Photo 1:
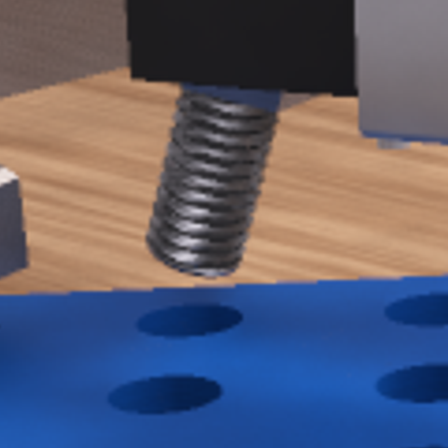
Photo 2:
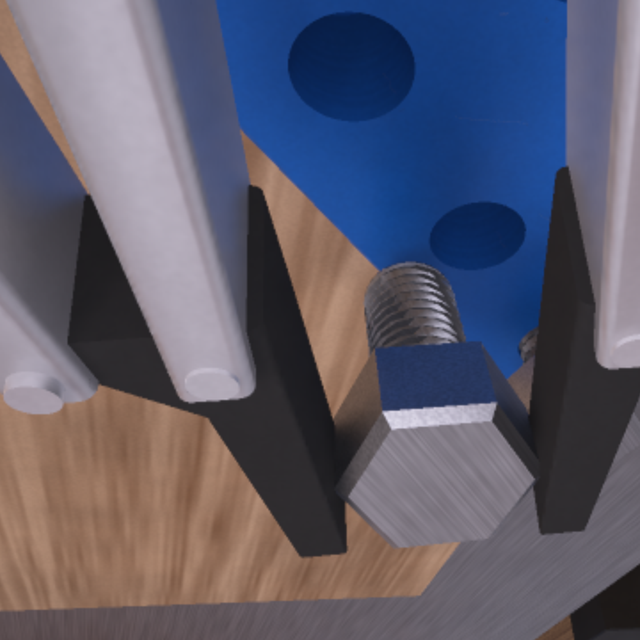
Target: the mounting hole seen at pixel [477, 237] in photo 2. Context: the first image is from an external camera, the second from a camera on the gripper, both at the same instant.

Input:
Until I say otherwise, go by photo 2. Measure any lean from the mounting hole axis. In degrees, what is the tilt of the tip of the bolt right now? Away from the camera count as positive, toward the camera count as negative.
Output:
+20°
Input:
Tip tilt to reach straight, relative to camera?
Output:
20° toward the camera.
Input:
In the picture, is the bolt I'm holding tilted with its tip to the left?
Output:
Yes
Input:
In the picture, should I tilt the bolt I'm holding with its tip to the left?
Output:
No
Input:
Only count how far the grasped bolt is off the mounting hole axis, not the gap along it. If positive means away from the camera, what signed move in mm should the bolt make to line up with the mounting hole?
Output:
-6 mm
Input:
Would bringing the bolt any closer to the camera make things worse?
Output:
No
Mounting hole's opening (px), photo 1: (189, 320)
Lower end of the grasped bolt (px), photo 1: (193, 253)
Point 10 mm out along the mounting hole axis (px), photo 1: (183, 257)
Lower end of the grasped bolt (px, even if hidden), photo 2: (409, 300)
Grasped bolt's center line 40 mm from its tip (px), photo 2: (436, 451)
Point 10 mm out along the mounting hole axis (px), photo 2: (486, 284)
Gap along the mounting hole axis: 6 mm
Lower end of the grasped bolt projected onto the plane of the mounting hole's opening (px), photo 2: (404, 271)
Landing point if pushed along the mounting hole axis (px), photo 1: (196, 292)
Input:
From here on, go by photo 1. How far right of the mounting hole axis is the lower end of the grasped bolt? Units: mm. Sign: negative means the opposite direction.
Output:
2
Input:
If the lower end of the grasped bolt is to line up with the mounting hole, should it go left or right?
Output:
Left
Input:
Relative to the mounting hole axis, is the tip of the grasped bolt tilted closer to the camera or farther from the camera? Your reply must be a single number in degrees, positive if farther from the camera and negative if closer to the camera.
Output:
12
